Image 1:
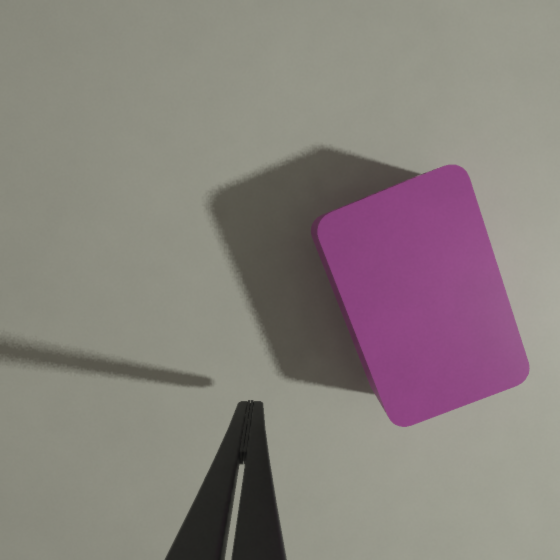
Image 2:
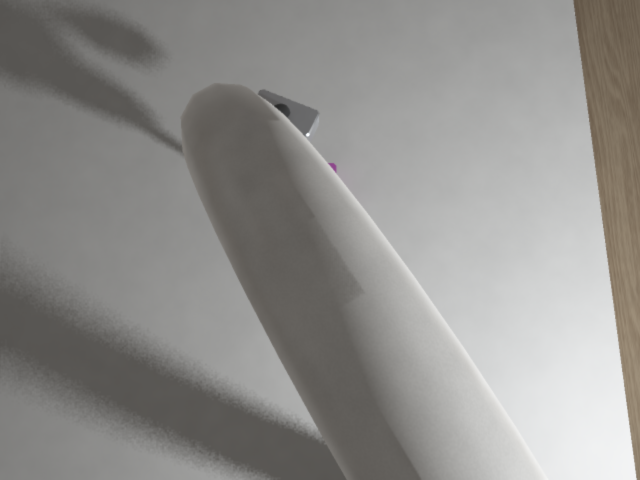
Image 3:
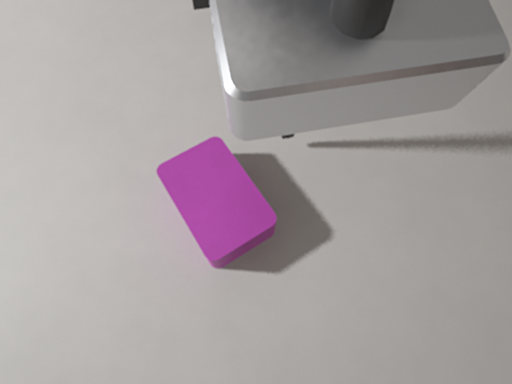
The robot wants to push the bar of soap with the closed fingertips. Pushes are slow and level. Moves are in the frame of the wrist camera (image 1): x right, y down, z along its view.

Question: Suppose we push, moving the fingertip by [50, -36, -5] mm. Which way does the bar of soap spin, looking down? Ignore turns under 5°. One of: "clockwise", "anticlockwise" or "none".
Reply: none

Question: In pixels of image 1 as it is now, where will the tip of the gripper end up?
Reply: [389, 309]

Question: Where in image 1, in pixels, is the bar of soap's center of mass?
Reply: [413, 296]

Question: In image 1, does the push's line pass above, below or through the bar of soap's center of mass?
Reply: Through it
